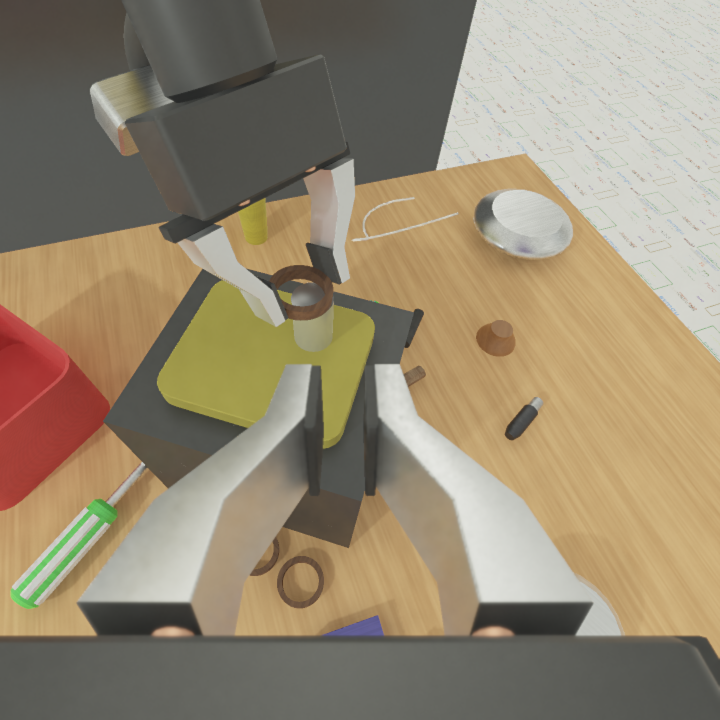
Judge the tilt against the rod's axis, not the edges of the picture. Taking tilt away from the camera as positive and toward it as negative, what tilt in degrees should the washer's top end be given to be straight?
-3°

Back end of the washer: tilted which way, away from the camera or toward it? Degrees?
Away from the camera, 3°

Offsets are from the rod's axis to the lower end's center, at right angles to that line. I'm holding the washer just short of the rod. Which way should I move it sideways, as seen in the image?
Right.

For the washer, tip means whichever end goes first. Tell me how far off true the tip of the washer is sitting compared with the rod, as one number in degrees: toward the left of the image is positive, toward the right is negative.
4°

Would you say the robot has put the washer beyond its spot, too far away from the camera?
No

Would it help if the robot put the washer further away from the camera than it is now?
Yes
